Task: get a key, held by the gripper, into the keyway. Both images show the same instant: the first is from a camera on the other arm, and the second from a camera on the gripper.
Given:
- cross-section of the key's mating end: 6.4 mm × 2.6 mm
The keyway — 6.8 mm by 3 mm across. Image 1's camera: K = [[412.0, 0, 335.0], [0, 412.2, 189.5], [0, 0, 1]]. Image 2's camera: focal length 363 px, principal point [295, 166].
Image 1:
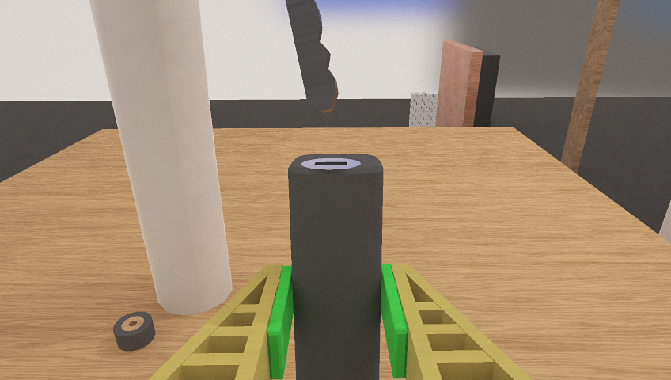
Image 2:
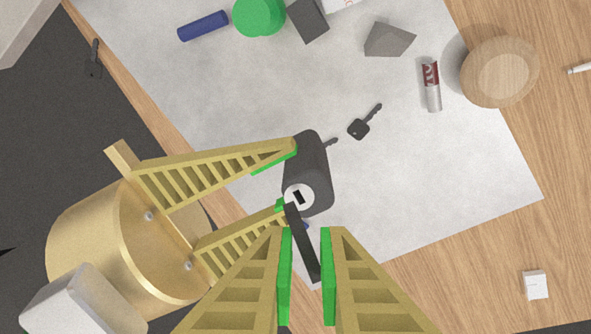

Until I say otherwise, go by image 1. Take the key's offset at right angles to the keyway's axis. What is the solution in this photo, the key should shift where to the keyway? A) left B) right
B

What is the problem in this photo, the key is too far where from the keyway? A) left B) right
A

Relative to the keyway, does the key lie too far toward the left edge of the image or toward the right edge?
It lies too far toward the left edge.

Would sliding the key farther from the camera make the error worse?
No

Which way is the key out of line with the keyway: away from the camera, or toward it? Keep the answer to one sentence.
It is out of line toward the camera.

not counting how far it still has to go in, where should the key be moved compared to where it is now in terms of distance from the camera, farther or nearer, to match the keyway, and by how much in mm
farther, 2.7 mm

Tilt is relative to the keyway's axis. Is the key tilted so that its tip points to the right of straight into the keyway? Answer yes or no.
yes

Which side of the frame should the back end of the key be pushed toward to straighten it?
Right

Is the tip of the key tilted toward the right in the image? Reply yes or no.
yes

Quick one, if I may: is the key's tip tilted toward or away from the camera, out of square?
Toward
